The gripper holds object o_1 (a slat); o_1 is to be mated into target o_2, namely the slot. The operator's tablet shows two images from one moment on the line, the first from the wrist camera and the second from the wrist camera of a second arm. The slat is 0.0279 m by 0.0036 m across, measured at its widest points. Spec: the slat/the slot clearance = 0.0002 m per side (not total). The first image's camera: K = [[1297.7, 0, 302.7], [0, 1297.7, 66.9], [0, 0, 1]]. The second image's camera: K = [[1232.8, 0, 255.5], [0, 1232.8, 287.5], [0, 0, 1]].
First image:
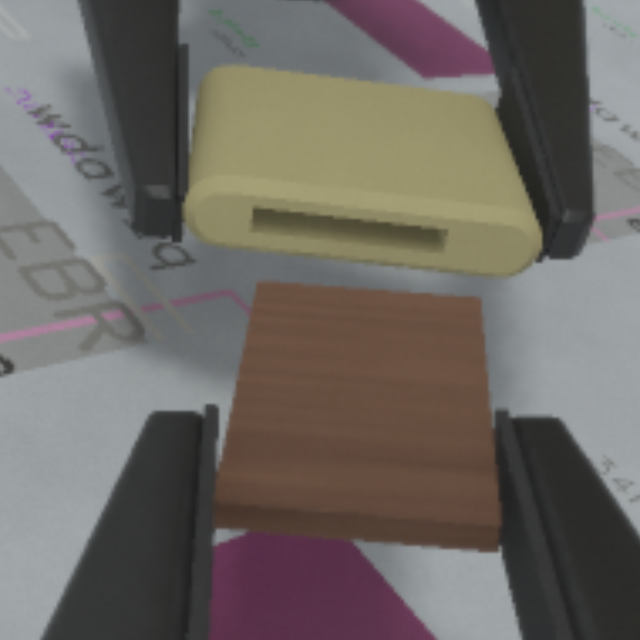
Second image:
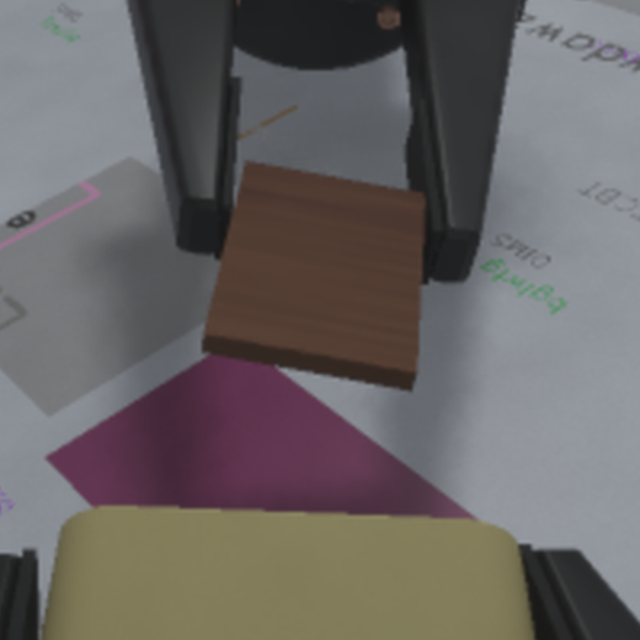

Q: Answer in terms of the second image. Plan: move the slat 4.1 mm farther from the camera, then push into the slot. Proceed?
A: No. Swing the slat's rear end 5.8° left, pivoting on its leading end. Roll it 5.9° clockwise, as seen from its rear end. Then make that move, and slide it straight in.
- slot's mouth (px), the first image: [349, 230]
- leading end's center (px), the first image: [367, 300]
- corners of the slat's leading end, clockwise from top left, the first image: [257, 279], [480, 296], [478, 321], [256, 304]
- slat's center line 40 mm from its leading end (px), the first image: [354, 525]
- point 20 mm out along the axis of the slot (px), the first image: [358, 308]
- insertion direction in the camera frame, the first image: [-0.02, -0.39, 0.92]
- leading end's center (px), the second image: [308, 363]
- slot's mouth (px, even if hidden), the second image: [309, 534]
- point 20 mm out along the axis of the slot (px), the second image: [308, 410]
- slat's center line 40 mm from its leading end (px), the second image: [333, 186]
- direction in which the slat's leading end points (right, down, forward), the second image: [-0.13, 0.63, -0.76]
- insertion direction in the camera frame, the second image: [-0.03, 0.65, -0.76]
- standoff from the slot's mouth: 24.4 mm
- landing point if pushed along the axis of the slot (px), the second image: [309, 511]
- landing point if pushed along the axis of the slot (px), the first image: [355, 205]
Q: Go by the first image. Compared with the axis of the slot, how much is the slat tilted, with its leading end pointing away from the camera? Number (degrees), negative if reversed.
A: 1.1
